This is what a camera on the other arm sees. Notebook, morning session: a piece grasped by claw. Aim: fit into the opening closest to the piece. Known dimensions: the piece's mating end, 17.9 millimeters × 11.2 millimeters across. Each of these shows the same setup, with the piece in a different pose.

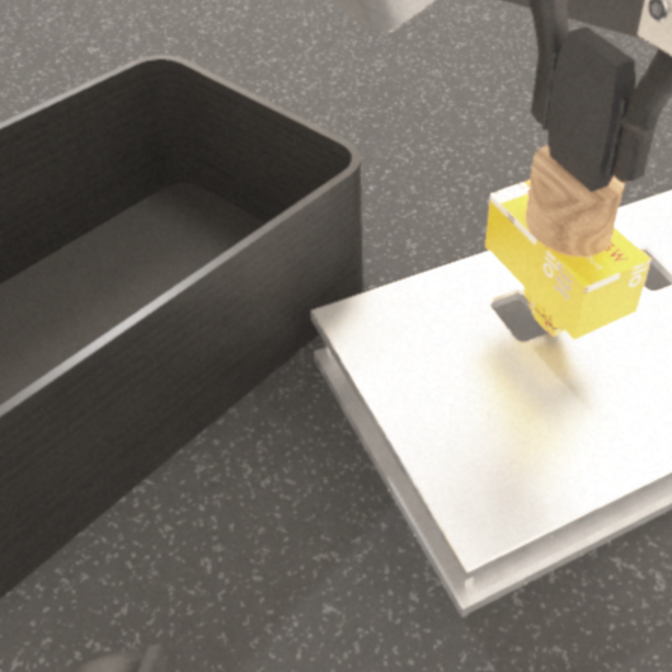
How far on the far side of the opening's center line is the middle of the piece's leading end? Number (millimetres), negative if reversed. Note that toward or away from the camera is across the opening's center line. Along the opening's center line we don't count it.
-4

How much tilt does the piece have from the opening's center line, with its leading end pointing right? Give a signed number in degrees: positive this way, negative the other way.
0
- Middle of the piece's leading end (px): (550, 323)
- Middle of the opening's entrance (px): (520, 314)

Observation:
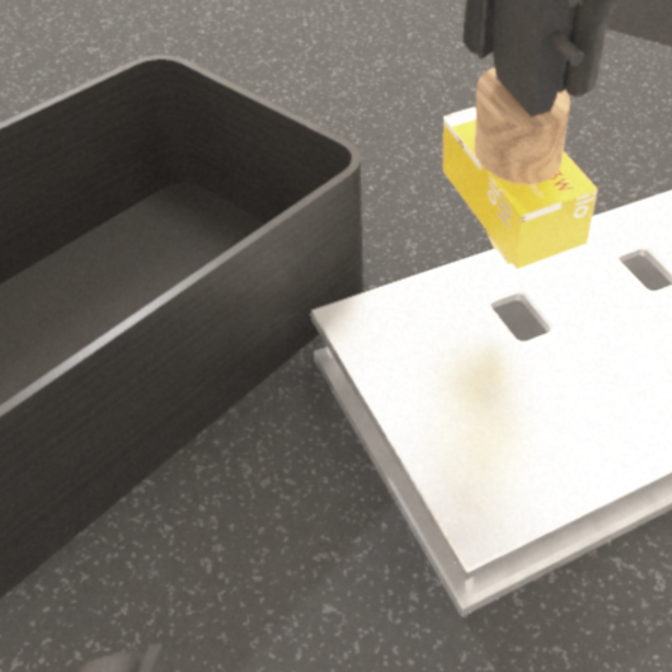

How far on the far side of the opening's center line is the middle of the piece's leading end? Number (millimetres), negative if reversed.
4

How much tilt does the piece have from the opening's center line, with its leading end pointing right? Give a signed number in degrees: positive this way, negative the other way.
1
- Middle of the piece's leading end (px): (508, 252)
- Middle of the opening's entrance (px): (520, 314)

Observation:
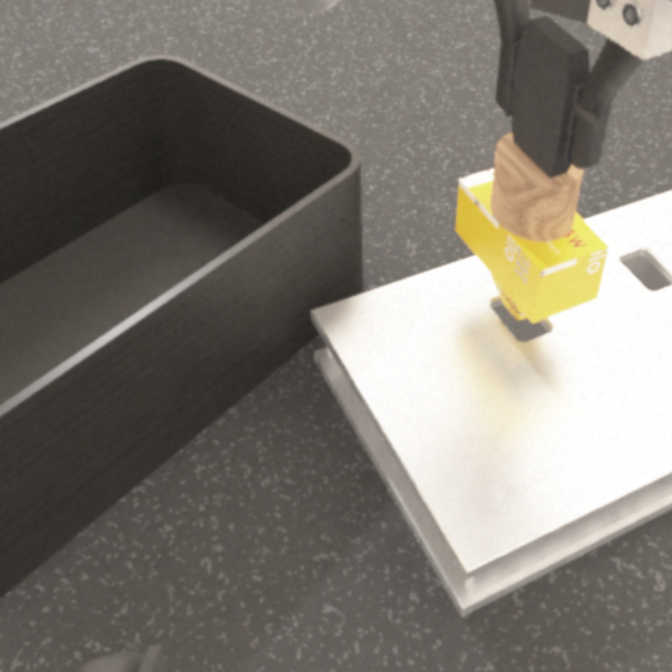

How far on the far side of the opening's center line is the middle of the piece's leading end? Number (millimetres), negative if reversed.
2

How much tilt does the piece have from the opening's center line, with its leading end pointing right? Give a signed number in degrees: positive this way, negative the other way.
0
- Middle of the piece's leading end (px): (517, 308)
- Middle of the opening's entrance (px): (520, 314)

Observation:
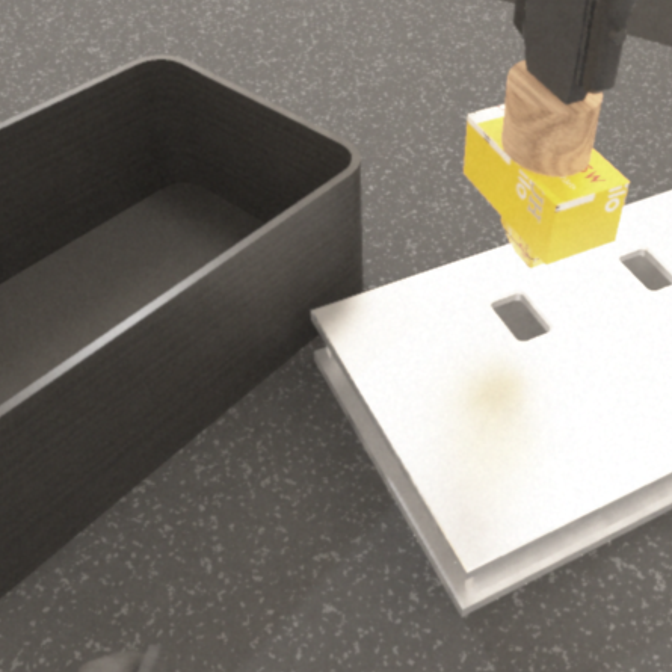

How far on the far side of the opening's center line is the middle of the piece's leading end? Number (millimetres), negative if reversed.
0

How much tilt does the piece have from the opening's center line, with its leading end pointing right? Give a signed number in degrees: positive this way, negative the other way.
0
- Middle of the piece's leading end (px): (529, 256)
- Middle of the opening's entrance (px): (520, 314)

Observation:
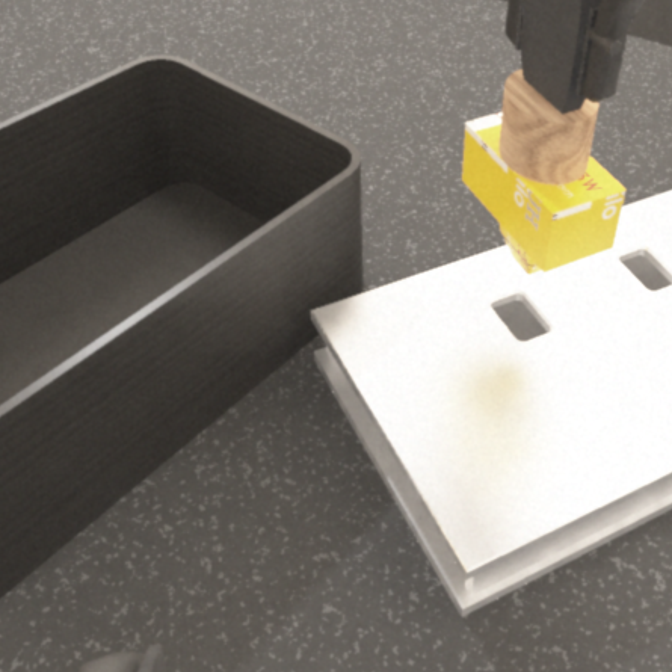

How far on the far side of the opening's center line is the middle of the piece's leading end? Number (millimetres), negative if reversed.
0

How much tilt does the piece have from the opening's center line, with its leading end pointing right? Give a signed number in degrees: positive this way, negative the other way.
0
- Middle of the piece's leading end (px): (528, 262)
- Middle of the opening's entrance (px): (520, 314)

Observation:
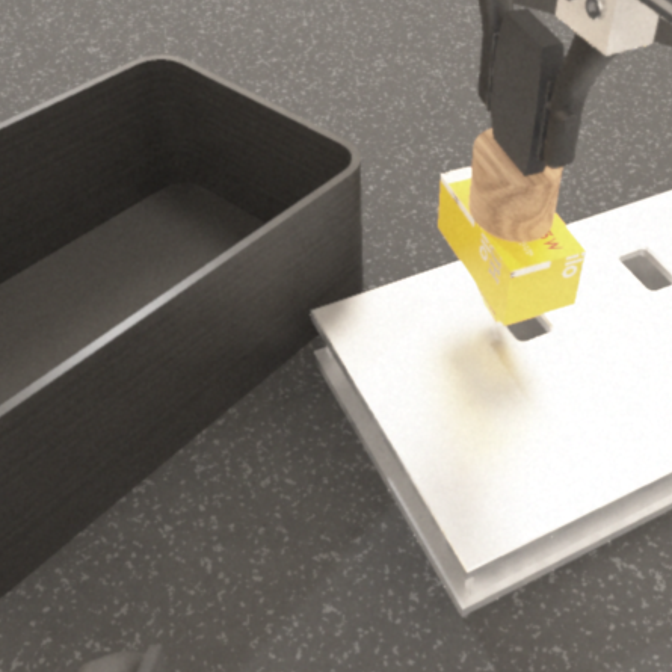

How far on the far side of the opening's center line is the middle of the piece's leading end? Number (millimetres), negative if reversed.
-5

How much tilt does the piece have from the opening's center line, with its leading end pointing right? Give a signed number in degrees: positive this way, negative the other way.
0
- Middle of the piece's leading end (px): (498, 310)
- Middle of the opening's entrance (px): (520, 314)

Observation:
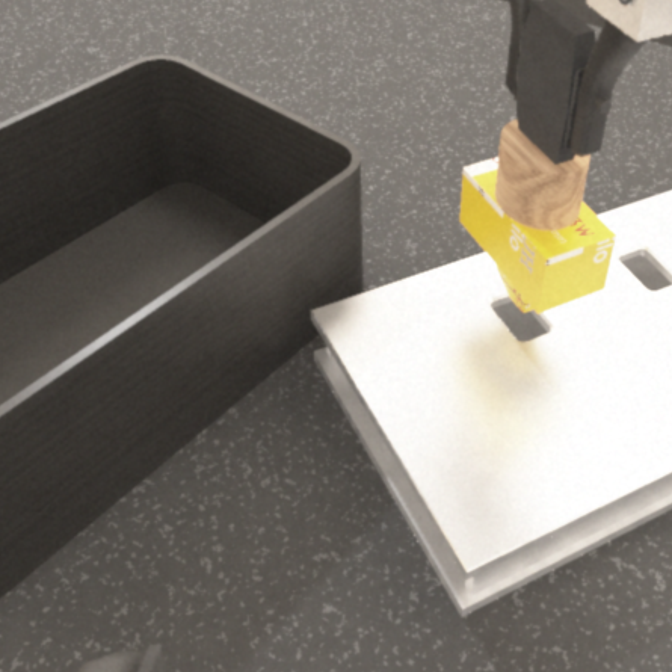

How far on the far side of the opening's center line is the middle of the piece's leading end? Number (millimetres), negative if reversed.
0

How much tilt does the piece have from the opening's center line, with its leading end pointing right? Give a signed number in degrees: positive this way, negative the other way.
0
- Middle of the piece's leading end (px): (523, 300)
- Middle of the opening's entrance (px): (520, 314)

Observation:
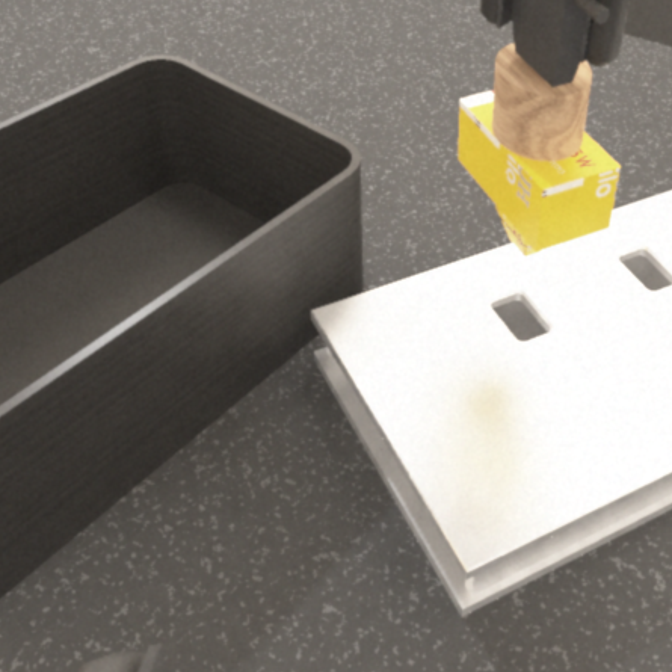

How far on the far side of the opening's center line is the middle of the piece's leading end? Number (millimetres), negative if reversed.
-1

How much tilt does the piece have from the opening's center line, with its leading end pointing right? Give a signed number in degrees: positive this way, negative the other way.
2
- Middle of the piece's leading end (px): (525, 244)
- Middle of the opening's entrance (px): (520, 314)
